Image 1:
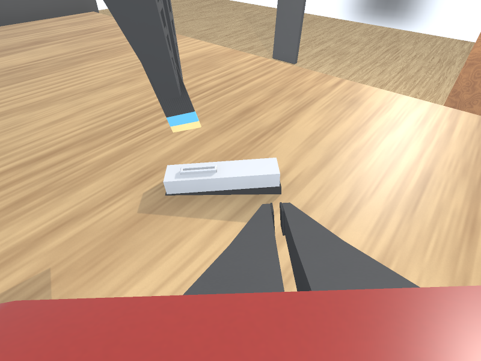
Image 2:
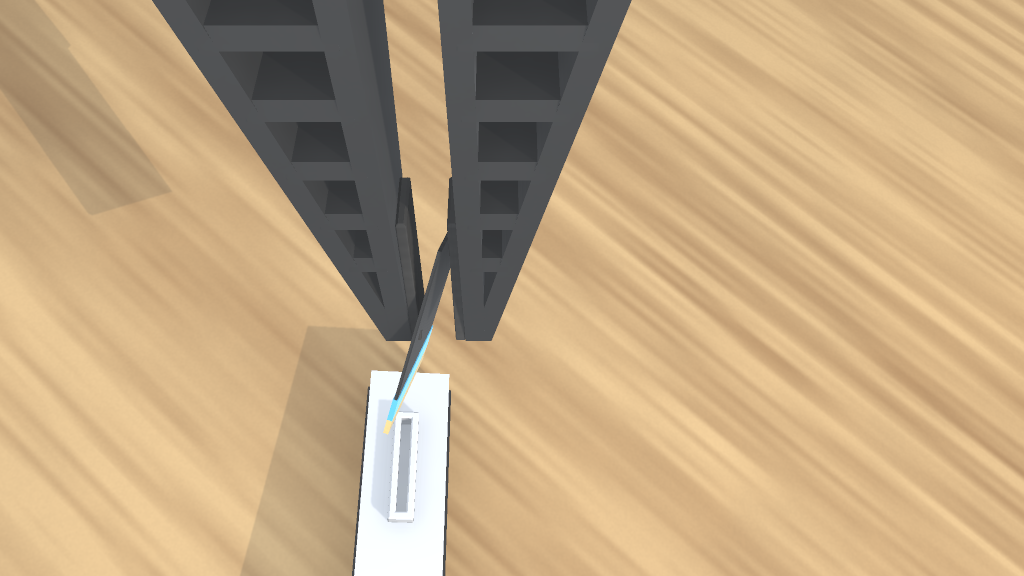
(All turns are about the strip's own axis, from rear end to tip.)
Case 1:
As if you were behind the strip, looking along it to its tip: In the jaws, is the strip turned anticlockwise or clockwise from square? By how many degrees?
clockwise, 15°
